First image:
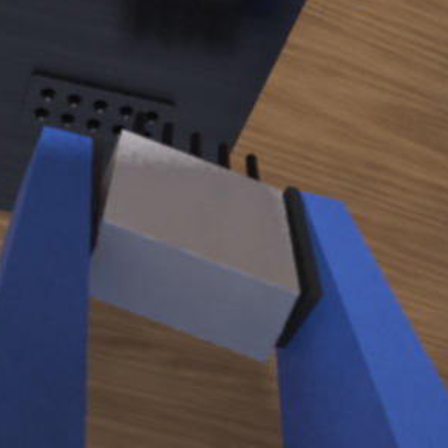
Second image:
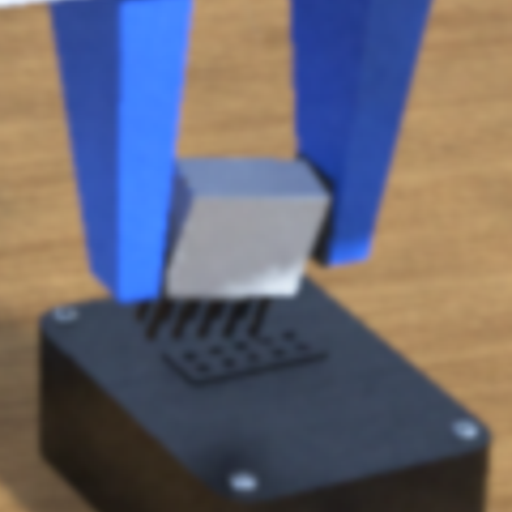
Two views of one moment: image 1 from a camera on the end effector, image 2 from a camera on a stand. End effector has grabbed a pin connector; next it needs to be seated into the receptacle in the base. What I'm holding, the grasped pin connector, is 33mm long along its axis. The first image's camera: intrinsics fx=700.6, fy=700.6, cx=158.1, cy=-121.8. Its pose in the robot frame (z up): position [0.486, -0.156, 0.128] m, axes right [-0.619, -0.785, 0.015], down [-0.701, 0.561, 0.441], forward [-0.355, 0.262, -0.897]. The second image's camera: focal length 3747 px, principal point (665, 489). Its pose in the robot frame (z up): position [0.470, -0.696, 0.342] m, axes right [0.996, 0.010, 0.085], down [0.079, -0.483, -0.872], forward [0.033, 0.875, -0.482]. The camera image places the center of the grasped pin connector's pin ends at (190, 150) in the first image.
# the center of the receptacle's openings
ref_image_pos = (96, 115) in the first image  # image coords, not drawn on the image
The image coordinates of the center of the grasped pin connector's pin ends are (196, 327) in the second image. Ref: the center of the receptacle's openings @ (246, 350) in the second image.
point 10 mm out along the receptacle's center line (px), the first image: (93, 157)
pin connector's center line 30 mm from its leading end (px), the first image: (186, 274)
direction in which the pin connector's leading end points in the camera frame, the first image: [0.06, -0.16, 0.98]
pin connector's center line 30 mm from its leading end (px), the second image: (245, 191)
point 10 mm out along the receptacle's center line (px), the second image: (248, 301)
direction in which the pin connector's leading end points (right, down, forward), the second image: [-0.35, 0.75, 0.55]
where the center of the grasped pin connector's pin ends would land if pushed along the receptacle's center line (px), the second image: (194, 387)
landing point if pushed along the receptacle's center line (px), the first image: (187, 99)
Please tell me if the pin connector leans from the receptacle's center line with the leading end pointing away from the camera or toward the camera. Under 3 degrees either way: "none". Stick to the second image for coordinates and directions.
away
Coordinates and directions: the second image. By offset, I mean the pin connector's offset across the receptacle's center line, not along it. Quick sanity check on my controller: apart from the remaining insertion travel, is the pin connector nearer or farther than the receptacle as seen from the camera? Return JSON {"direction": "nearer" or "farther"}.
{"direction": "nearer"}
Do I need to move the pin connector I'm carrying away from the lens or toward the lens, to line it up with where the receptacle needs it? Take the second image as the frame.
I need to move it away from the lens.
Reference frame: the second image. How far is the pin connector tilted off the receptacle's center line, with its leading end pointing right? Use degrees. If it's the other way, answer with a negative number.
-15.2
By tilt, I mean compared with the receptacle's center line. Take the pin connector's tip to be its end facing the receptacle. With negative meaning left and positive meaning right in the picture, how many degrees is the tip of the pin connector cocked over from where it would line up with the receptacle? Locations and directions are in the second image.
-15.2°
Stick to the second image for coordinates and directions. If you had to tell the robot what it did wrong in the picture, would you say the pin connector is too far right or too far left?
I'd say it's too far left.
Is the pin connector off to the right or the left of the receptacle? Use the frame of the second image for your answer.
It's off to the left.
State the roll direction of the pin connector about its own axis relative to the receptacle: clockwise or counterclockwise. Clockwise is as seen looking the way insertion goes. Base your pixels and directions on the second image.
clockwise
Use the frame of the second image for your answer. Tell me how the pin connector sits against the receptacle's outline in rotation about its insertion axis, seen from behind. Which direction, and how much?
Clockwise, 2.6 degrees
